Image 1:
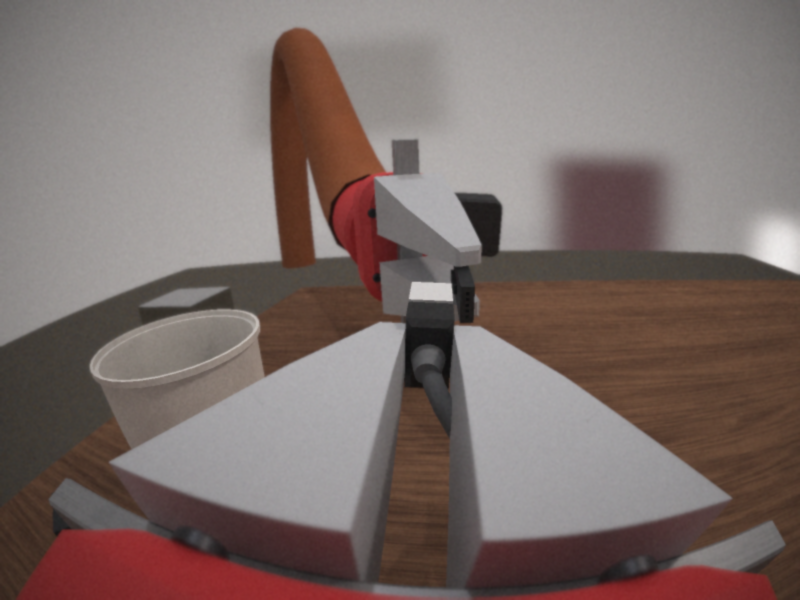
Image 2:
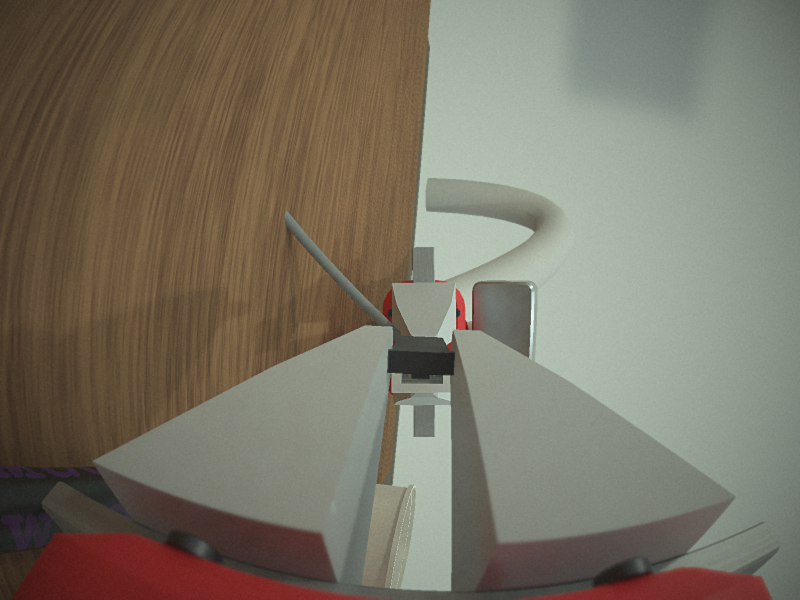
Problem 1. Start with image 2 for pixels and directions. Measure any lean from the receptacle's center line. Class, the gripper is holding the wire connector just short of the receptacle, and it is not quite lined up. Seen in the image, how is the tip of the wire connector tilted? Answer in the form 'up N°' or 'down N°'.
up 1.5°
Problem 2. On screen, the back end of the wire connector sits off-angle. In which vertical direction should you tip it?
Up
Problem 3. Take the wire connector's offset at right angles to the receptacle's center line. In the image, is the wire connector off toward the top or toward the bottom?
Top
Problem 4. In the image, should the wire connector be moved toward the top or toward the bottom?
Bottom
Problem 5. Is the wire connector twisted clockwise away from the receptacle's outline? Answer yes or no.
Yes
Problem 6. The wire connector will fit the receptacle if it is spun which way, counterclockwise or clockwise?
counterclockwise
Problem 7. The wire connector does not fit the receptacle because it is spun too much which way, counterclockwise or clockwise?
clockwise
